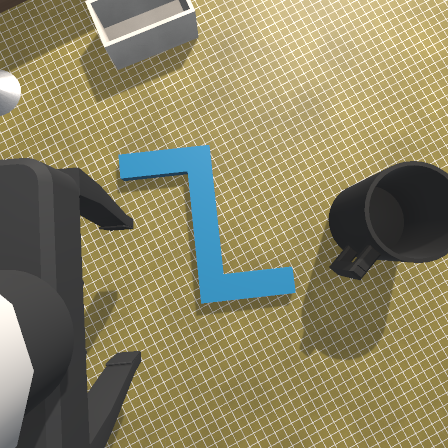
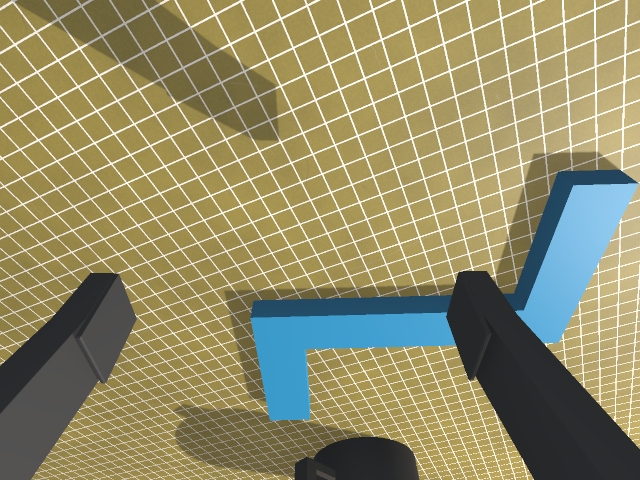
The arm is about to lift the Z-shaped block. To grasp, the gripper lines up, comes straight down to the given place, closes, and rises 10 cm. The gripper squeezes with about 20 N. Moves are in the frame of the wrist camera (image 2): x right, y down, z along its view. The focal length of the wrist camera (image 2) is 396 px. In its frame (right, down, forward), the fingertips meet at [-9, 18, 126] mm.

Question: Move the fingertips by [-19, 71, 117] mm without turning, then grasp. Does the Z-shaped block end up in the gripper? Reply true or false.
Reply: true

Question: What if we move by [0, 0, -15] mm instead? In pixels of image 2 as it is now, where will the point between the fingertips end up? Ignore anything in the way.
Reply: [287, 303]

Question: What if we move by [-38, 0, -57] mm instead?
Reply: [52, 341]
